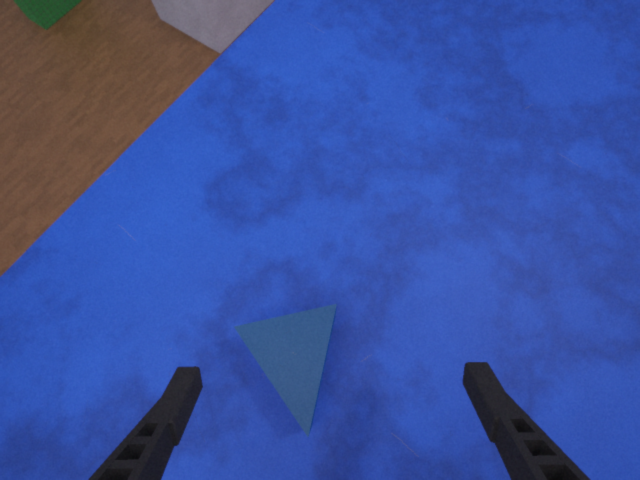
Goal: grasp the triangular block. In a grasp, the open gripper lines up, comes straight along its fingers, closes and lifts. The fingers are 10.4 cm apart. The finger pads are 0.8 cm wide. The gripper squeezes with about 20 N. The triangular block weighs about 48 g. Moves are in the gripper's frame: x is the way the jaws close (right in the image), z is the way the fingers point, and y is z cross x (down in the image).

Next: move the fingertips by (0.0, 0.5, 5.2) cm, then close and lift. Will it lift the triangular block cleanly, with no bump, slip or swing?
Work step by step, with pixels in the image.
Open fingertips: (231, 317) and (427, 314)
Their height above the table: 2.6 cm
Way in: clear.
The fingers overlap it by 1.4 cm from their tips.
Width at the pads: 5.3 cm
Once gripped, the pads press on it head-on.
Weight: about 48 g
Center of mass: (295, 354)
The pads can hold that.
Answer: Yes.

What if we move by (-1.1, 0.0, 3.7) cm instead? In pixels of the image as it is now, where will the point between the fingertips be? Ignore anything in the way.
(307, 324)

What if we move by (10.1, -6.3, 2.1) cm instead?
(589, 202)
